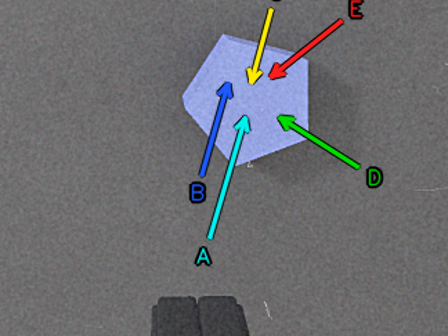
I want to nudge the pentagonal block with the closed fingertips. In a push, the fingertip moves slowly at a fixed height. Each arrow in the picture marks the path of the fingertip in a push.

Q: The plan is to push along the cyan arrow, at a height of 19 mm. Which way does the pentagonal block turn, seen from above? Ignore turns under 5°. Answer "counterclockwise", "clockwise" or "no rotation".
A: no rotation
